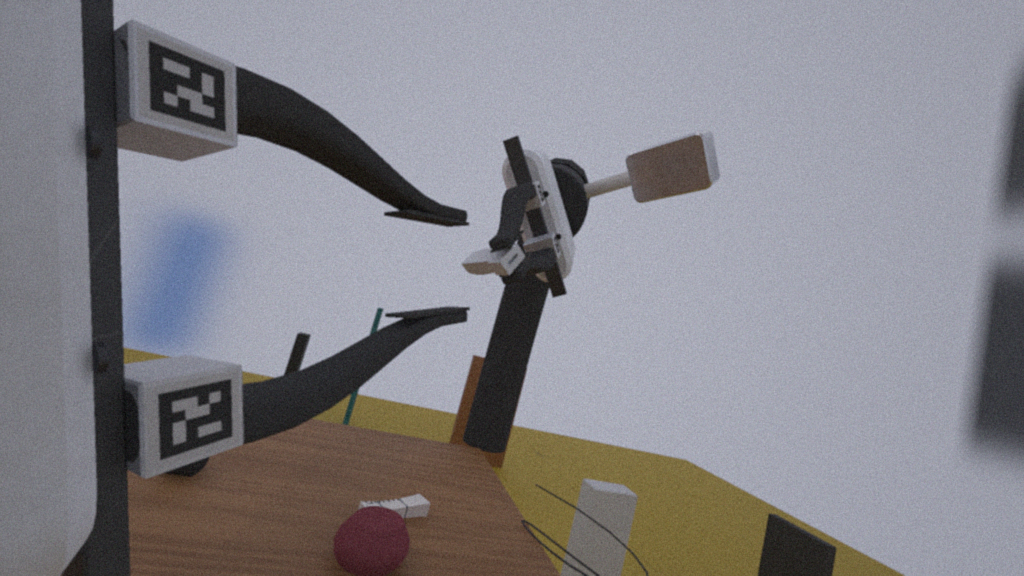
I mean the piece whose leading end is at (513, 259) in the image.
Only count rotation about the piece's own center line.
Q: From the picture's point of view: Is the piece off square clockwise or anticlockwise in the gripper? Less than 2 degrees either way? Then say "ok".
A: Anticlockwise
